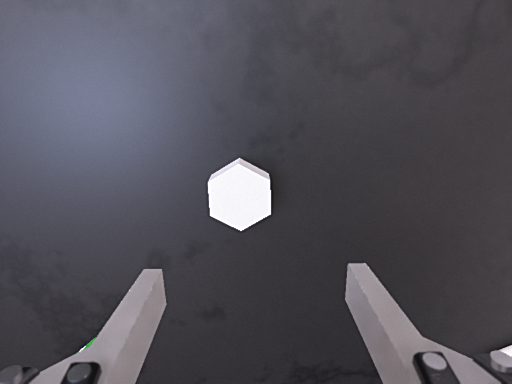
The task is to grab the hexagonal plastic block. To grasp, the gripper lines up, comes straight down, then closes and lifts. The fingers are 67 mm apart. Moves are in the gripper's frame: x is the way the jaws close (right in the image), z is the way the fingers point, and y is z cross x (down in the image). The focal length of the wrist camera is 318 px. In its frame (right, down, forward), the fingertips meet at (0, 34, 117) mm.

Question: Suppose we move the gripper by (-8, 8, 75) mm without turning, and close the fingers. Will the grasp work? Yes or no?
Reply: No

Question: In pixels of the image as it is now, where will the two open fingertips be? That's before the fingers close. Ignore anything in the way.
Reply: (184, 225) and (295, 222)

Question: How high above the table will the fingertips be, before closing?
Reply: 19 mm

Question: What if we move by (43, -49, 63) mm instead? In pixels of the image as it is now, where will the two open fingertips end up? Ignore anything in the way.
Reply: (271, 129) and (402, 126)

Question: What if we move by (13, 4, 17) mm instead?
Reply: (207, 271) and (364, 266)

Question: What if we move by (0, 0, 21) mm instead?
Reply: (177, 258) and (333, 254)
